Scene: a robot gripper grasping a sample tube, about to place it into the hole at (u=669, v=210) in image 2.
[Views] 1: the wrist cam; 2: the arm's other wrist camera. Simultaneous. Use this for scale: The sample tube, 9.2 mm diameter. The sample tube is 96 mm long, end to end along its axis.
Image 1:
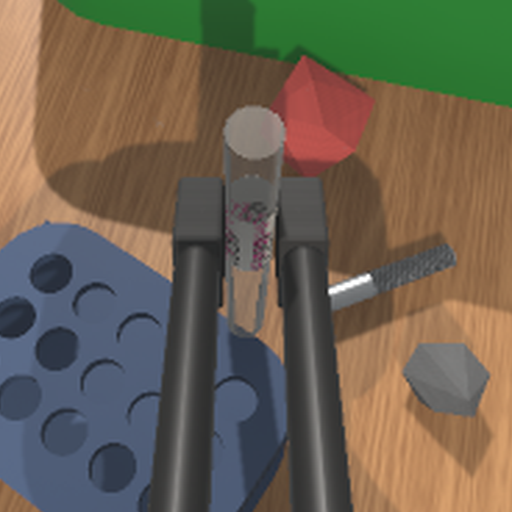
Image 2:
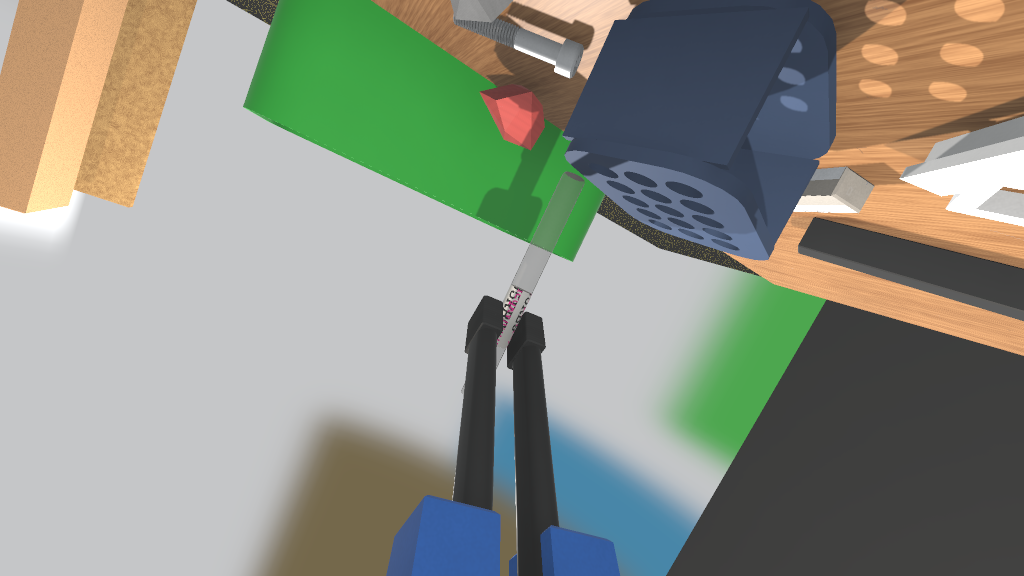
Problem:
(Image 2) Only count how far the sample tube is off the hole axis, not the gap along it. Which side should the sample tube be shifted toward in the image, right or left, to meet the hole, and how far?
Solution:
Right, 37.5 mm
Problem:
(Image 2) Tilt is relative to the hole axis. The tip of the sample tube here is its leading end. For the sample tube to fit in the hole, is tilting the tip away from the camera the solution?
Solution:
No
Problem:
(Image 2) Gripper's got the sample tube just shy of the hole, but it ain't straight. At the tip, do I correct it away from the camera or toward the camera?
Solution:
Toward
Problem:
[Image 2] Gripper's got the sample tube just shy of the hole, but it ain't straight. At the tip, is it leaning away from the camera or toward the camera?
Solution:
Away
